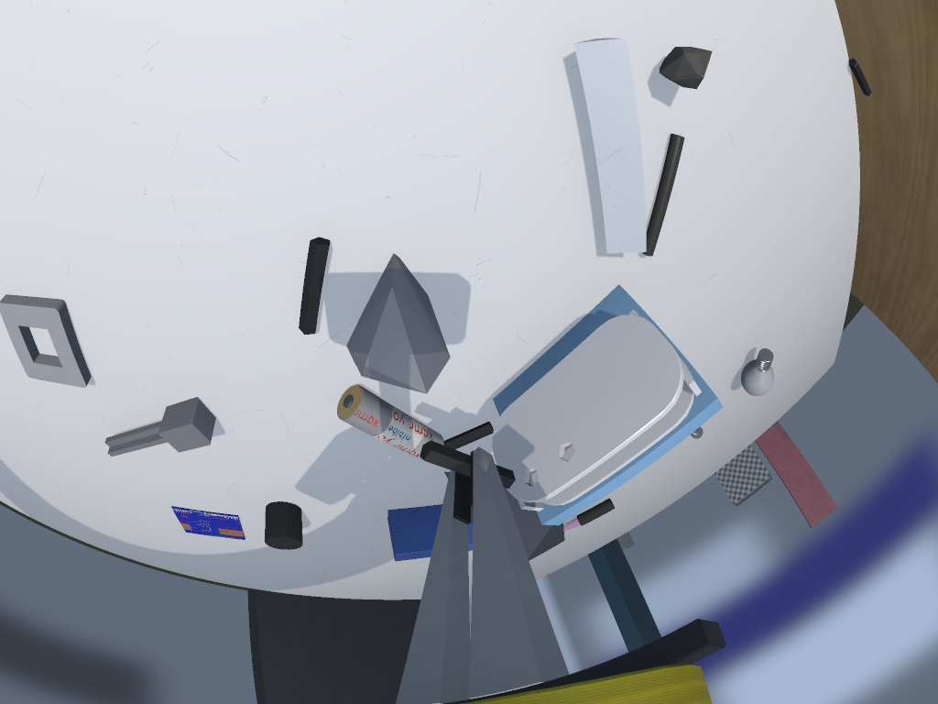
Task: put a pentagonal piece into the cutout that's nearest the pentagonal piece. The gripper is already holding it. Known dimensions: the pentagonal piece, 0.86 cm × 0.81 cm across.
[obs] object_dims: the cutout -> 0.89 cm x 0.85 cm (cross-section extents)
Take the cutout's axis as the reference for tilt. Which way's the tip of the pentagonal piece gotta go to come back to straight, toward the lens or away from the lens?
Away

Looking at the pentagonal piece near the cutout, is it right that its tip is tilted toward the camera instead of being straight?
Yes

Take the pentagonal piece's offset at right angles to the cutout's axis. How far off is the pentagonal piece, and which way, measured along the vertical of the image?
3 mm toward the bottom

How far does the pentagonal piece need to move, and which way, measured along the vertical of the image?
3 mm toward the top

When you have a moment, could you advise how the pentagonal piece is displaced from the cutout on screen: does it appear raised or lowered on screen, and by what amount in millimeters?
Lowered, 3 mm

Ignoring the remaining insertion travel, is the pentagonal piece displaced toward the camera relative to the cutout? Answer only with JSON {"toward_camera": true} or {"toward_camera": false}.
{"toward_camera": false}

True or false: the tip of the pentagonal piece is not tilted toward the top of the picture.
True

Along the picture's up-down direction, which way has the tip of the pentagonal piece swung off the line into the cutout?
Downward

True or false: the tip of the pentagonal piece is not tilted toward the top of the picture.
True
